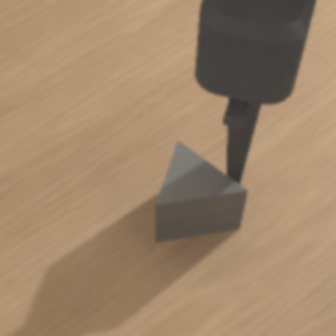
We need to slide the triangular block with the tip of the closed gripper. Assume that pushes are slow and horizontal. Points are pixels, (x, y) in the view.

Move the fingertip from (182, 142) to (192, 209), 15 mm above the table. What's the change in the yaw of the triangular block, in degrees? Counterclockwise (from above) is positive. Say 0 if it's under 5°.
29
